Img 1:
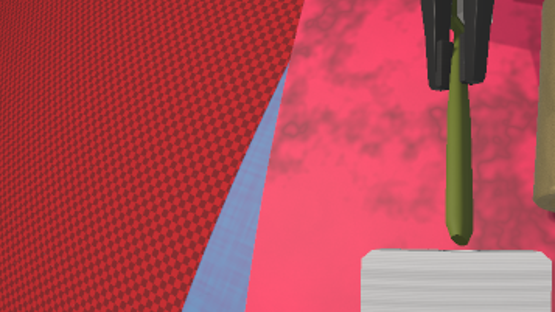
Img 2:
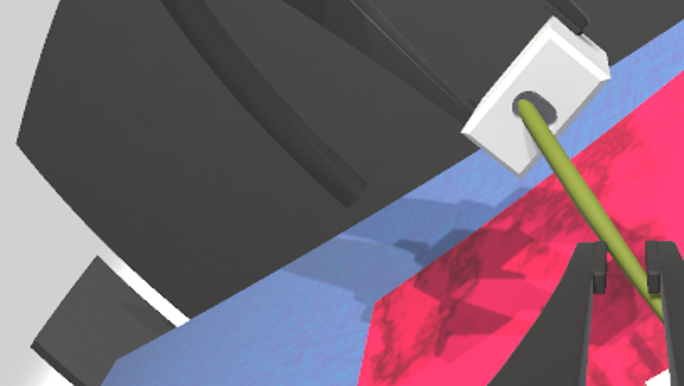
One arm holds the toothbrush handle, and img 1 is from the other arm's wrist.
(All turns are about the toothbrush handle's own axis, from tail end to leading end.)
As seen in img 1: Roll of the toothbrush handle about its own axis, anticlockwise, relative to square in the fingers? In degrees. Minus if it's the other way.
-9.3
